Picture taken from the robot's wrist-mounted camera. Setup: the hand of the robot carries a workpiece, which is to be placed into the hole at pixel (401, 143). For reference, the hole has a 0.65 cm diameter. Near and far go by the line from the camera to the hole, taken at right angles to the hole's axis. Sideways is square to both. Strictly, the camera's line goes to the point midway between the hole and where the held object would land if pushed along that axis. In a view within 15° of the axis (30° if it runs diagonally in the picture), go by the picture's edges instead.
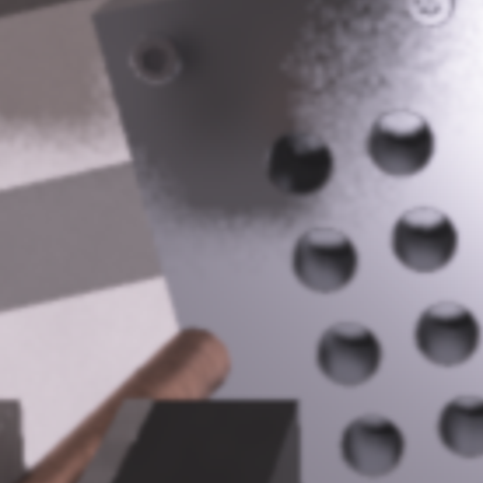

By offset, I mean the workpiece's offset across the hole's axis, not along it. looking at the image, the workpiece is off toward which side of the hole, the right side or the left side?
the left side
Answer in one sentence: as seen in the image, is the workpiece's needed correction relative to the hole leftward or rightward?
Its needed correction is rightward.
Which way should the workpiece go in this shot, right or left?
It should go right.
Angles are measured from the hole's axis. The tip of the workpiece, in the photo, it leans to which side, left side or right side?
right
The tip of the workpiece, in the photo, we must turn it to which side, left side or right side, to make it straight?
left
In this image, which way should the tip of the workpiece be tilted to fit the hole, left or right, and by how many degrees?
Left, 9 degrees
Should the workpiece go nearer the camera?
Yes
